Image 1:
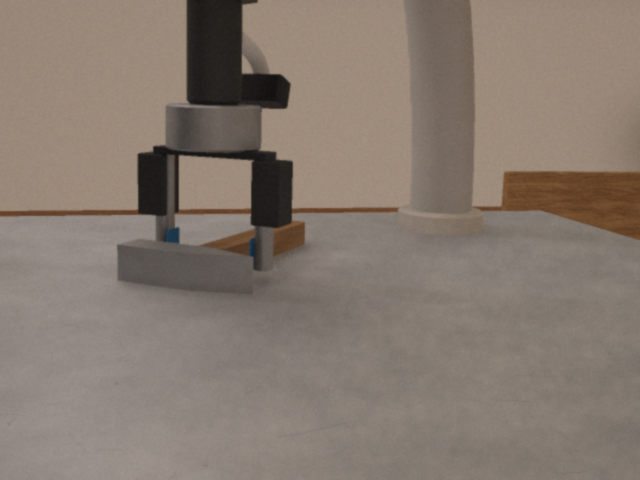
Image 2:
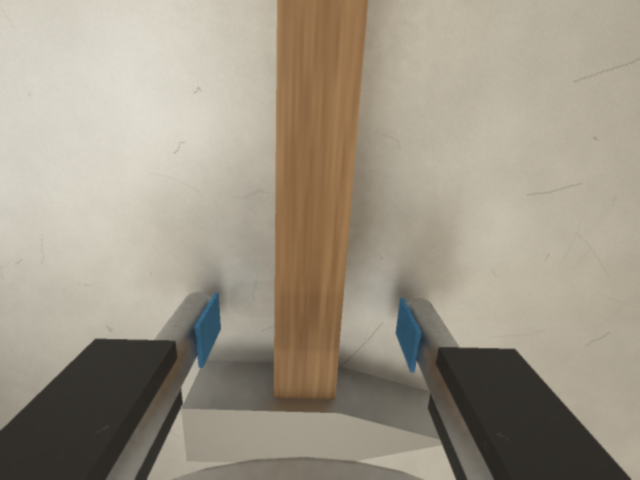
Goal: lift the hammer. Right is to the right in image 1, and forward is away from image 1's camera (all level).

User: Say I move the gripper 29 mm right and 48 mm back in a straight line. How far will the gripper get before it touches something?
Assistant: About 28 mm
